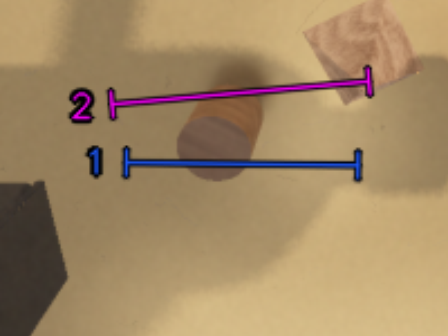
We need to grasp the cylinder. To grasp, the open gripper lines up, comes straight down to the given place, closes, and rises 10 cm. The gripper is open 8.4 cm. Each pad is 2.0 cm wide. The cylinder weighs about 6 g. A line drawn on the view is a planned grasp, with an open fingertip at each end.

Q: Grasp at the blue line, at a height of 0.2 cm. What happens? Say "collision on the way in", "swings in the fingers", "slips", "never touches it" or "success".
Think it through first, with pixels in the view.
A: Open fingertips: (126, 162) and (358, 165)
Way in: clear.
The fingers overlap it by 2.1 cm from their tips.
They meet a corner or a slope.
That's too steep for friction to hold.
Answer: slips
